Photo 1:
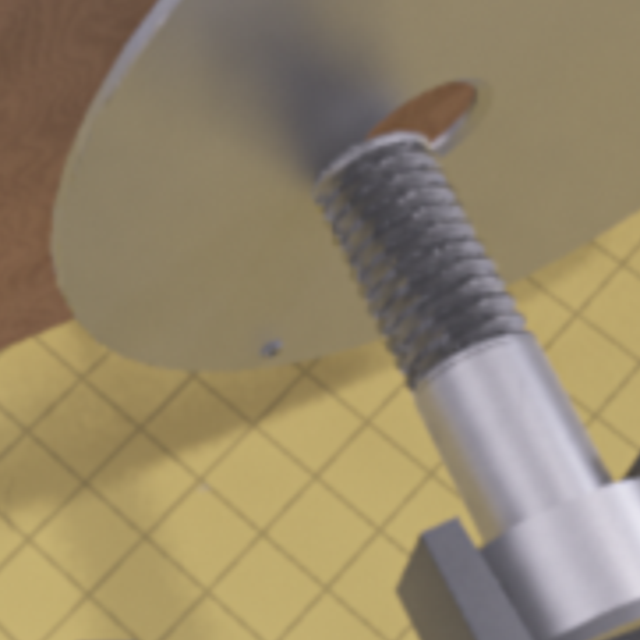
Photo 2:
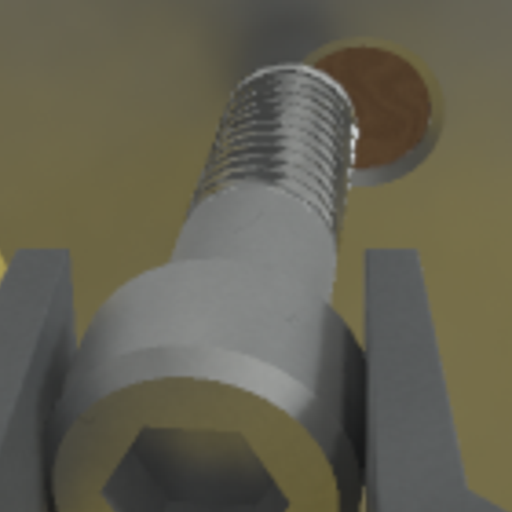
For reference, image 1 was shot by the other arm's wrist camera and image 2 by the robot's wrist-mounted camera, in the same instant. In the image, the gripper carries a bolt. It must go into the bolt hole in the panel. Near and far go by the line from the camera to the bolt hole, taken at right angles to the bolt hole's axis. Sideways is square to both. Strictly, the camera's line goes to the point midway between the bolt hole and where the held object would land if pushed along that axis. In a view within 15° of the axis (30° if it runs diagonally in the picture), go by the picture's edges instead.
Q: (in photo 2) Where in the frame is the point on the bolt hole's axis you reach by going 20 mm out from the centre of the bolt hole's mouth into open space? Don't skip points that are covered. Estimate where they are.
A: x=364, y=178
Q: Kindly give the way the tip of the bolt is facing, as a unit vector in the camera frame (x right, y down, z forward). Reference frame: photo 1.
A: [-0.34, -0.83, 0.44]
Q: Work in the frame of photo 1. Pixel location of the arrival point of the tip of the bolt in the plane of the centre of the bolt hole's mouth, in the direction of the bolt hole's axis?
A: x=362, y=158
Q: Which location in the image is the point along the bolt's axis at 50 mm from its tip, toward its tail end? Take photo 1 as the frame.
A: x=520, y=457
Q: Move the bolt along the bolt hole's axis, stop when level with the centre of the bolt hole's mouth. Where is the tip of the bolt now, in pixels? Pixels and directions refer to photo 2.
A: x=291, y=115
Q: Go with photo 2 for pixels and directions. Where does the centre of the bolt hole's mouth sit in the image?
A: x=362, y=113
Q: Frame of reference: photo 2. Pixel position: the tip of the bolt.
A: x=291, y=121
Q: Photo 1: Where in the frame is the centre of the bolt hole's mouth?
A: x=422, y=132
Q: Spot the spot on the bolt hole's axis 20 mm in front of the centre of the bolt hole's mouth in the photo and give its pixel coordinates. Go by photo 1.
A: x=491, y=235
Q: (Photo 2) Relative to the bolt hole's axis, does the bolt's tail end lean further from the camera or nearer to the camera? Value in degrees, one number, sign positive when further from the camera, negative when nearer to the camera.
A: 0
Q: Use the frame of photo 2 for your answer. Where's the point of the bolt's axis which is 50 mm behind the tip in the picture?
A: x=240, y=321
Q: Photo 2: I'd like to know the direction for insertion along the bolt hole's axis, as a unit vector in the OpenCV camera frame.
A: [0.00, -0.34, 0.94]
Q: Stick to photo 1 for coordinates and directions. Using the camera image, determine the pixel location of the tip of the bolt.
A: x=369, y=169
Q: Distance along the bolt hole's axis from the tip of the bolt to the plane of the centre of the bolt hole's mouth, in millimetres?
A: 2.2 mm
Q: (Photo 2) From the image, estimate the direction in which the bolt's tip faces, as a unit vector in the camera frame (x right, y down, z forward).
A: [0.08, -0.34, 0.94]
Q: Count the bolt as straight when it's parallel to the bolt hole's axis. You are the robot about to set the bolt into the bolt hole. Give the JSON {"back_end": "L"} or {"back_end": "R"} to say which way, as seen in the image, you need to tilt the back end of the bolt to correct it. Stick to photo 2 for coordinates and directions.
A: {"back_end": "R"}
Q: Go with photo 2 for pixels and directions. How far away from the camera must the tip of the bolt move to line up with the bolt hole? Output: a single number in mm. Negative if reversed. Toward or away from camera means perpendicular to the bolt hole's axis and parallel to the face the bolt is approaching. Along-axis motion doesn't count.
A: -0.5
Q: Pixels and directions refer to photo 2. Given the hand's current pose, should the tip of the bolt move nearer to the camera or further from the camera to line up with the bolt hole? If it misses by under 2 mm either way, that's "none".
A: none
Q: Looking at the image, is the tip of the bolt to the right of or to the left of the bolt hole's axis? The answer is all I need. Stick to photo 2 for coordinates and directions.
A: Left
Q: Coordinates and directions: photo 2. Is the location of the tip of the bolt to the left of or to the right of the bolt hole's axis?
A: Left
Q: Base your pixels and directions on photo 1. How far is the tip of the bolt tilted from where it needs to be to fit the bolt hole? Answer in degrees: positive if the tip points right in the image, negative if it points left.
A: +5°
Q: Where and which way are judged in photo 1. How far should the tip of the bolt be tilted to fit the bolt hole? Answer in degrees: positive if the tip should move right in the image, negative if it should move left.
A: -5°
